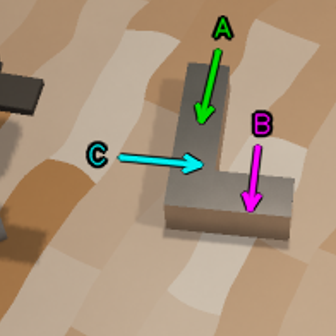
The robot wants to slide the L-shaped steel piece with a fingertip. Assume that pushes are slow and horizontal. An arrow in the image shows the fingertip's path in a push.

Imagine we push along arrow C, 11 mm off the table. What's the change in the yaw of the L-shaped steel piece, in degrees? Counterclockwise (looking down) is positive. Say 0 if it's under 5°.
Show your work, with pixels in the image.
The push goes from [121, 157] to [199, 164].
In the image, it goes mostly right.
The center of mass is at [214, 163].
The push's line passes through the center of mass.
Pushing right, through the center of mass, slides it with almost no turn.
Answer: 0
